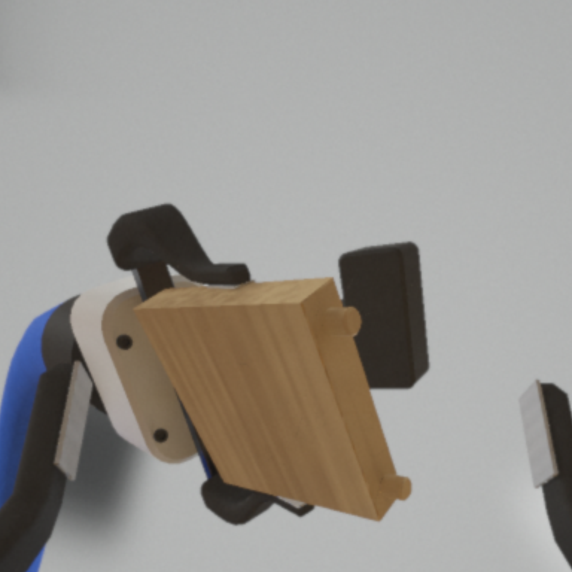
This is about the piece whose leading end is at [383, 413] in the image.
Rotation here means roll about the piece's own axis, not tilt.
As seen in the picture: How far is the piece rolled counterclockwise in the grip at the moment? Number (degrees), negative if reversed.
9
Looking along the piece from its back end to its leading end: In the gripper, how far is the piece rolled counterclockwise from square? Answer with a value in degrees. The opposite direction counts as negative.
-9
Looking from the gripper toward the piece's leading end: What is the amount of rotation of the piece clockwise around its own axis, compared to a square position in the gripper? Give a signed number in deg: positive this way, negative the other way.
9
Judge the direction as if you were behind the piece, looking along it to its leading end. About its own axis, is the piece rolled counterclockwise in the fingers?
No
